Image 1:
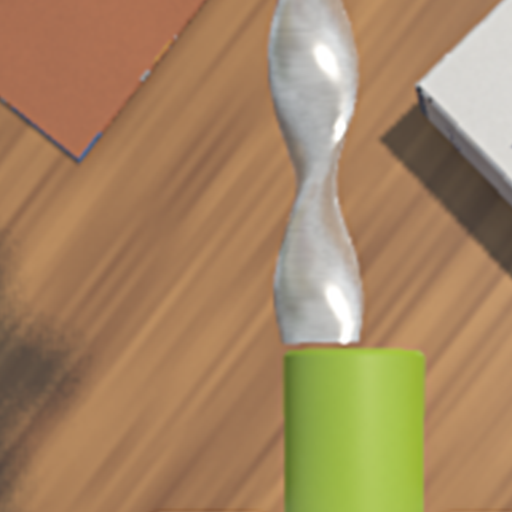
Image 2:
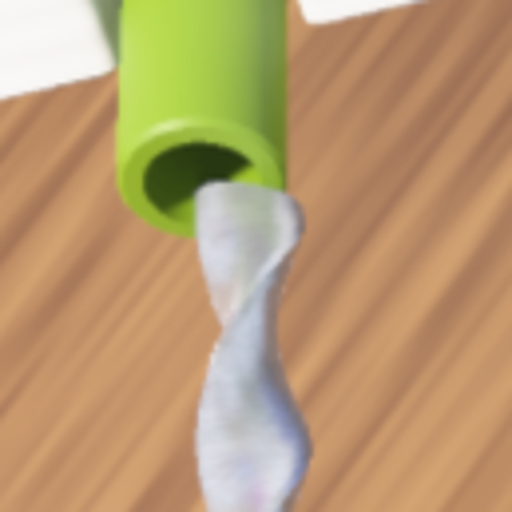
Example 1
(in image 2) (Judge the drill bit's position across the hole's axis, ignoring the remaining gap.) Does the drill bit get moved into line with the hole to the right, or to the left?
left
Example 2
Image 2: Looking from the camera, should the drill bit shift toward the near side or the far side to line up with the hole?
Near side
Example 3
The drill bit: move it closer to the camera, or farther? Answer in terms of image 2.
Closer
